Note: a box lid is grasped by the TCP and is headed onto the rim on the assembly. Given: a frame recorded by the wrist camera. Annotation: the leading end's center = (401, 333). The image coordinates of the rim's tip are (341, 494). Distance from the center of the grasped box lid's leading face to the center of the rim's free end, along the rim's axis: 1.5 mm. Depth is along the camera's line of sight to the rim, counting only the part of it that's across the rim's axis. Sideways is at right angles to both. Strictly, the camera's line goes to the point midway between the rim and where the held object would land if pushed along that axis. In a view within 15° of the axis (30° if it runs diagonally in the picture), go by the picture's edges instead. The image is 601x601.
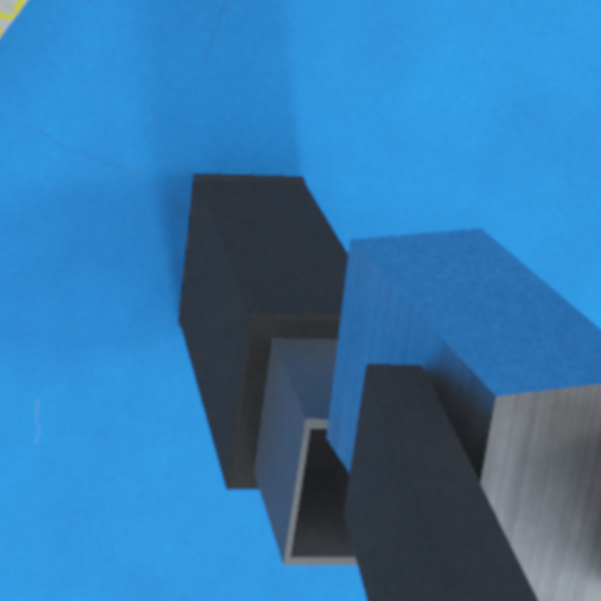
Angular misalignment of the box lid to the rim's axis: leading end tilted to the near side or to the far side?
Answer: Near side
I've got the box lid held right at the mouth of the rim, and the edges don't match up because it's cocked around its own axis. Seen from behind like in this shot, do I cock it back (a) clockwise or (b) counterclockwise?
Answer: a
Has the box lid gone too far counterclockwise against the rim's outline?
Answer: Yes
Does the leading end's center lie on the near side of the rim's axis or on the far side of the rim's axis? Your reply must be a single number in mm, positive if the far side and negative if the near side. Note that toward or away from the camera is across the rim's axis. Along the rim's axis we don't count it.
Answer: -22
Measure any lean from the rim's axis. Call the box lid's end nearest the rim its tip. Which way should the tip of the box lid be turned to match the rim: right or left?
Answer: Right
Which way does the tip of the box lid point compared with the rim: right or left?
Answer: Left
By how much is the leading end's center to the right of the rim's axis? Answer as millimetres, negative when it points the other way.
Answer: 17
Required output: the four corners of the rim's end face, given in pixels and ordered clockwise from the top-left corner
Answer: (305, 419), (402, 420), (374, 565), (283, 565)
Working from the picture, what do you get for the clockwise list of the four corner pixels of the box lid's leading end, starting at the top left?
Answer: (349, 238), (479, 226), (448, 420), (325, 436)
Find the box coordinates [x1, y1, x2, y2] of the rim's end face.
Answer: [283, 419, 402, 565]
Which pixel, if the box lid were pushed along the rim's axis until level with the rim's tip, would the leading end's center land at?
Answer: (397, 327)
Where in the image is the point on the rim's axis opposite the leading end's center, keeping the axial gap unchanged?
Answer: (344, 502)
